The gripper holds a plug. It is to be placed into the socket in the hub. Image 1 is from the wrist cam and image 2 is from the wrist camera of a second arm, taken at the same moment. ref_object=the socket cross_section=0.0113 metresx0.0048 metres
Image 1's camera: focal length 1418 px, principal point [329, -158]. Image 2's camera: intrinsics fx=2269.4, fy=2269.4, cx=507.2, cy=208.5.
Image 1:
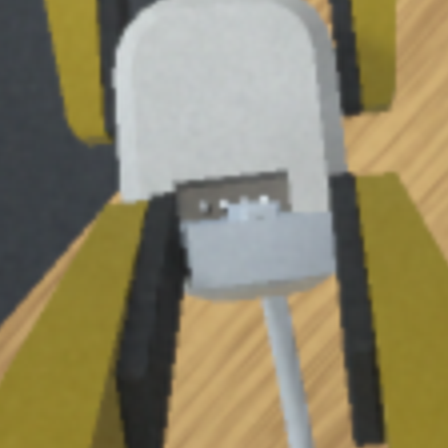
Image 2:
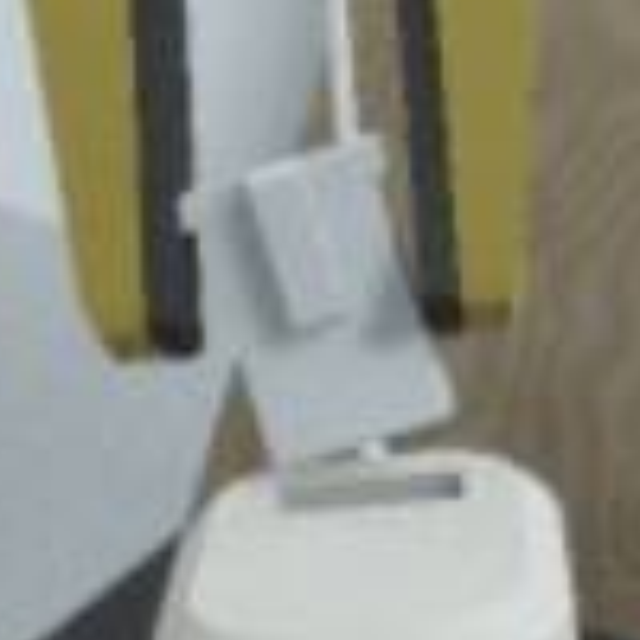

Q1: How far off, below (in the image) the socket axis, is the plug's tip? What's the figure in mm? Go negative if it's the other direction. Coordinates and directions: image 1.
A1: 4.0

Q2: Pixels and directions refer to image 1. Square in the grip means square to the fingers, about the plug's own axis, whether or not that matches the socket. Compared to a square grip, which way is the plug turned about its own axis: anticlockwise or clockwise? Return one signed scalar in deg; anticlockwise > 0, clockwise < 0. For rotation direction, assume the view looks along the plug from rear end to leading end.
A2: -1

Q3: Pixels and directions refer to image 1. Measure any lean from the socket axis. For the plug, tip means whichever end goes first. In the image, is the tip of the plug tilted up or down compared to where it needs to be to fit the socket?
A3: up

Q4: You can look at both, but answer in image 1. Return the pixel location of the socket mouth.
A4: [232, 201]

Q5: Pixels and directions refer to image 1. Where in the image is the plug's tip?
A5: [235, 241]

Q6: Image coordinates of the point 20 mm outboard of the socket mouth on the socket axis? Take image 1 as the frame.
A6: [212, 178]

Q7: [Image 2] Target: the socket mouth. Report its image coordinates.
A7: [369, 492]

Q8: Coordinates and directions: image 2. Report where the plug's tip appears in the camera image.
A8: [366, 438]

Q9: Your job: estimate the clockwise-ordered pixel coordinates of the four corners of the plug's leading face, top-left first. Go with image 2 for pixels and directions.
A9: [284, 457], [453, 404], [452, 419], [277, 473]

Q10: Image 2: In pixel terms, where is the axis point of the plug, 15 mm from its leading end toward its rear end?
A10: [291, 205]

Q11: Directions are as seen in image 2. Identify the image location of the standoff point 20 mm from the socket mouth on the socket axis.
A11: [335, 165]

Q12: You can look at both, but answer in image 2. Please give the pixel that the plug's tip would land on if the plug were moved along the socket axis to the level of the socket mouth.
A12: [370, 469]

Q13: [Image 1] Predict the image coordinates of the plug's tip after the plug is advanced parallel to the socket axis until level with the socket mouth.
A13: [236, 243]

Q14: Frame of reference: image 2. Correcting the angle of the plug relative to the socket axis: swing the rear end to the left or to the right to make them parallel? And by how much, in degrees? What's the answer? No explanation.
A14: right, 12°

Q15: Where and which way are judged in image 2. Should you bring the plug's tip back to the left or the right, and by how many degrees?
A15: The left, 12°
